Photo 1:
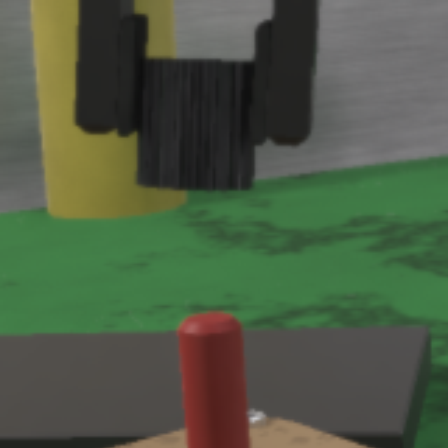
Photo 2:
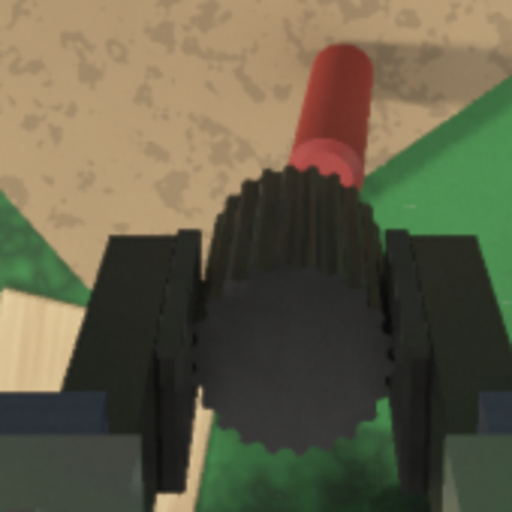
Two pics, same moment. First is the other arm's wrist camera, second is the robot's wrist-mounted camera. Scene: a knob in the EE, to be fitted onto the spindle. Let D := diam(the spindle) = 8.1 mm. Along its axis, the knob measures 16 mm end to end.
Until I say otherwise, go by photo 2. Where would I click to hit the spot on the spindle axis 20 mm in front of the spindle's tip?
[303, 302]
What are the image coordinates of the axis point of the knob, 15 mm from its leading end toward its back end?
[291, 351]
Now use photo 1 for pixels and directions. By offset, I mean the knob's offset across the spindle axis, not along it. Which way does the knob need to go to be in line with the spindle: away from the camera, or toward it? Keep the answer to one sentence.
It needs to go toward the camera.
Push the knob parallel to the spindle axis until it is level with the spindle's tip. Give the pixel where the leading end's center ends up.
[204, 312]
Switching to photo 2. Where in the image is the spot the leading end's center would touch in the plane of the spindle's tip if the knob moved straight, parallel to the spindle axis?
[315, 151]
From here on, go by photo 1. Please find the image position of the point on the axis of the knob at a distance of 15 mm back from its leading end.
[198, 67]
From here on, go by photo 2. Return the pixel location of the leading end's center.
[296, 244]
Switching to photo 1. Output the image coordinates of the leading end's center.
[195, 186]
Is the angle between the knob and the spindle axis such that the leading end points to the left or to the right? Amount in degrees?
Left, 6 deg
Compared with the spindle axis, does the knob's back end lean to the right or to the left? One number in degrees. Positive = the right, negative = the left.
6
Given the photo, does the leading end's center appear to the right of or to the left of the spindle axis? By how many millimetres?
Left, 1 mm
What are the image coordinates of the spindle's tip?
[209, 318]
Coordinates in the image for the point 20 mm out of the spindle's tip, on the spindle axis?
[197, 161]
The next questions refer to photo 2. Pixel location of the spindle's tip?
[324, 178]
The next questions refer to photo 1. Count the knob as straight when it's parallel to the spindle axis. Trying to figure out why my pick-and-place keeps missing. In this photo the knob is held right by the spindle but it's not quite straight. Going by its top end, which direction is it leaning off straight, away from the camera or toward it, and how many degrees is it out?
Away from the camera, 4°
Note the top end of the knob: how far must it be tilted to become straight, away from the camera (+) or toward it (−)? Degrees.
-4°
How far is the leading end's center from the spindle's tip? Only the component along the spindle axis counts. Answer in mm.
16 mm
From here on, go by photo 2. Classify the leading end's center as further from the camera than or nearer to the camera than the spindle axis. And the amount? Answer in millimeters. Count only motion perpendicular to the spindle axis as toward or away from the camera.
Nearer, 3 mm
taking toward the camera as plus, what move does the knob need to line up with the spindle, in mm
-3 mm
